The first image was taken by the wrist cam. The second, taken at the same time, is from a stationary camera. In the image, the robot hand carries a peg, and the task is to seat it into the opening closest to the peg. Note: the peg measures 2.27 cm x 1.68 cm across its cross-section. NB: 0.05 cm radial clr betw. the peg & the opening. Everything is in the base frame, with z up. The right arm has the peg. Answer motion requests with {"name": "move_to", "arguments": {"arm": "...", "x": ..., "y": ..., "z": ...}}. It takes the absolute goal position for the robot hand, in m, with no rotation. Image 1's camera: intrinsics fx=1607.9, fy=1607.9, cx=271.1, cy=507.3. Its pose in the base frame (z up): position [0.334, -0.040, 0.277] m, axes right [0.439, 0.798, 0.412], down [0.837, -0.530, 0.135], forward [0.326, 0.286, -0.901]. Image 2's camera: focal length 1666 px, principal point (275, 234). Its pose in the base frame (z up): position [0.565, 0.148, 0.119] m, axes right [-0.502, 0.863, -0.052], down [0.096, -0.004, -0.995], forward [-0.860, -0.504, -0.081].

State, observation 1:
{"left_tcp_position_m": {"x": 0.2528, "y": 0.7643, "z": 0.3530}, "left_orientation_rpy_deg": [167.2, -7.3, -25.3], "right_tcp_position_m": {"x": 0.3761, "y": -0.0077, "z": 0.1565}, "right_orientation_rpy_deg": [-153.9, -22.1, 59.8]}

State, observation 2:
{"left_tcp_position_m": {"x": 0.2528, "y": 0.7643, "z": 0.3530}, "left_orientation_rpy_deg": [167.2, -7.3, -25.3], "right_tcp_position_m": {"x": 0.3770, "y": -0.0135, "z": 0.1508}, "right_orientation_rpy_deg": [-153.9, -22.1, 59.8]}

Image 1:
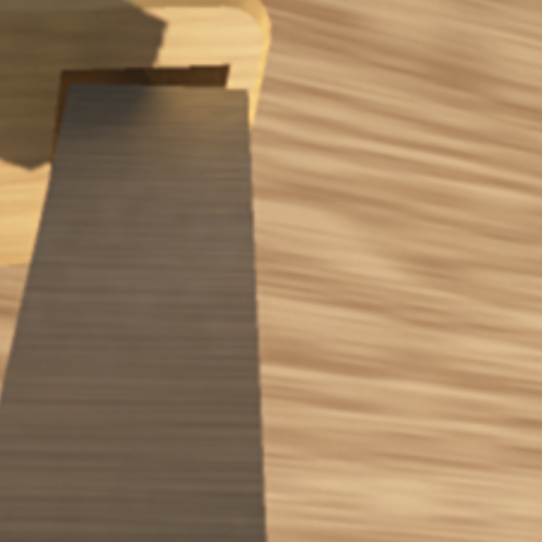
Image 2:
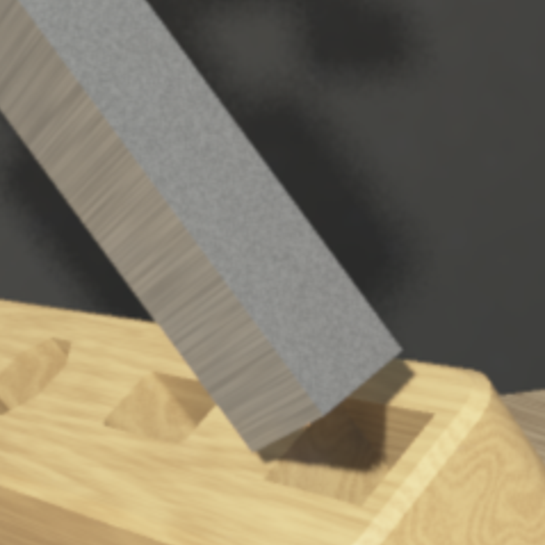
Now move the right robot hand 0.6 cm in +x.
{"name": "move_to", "arguments": {"arm": "right", "x": 0.3830, "y": -0.0135, "z": 0.1508}}
